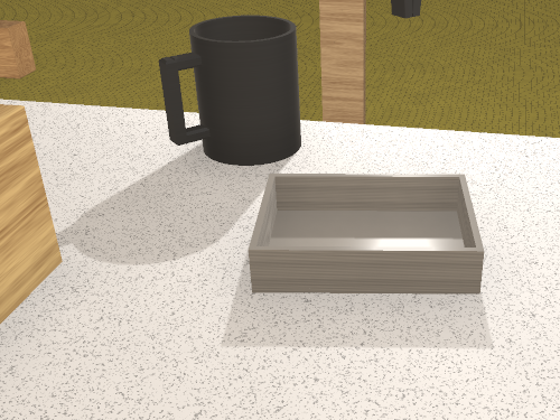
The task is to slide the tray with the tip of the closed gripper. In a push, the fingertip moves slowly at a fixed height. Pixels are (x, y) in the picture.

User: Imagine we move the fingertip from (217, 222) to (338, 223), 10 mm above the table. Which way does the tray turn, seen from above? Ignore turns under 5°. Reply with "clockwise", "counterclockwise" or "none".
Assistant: clockwise
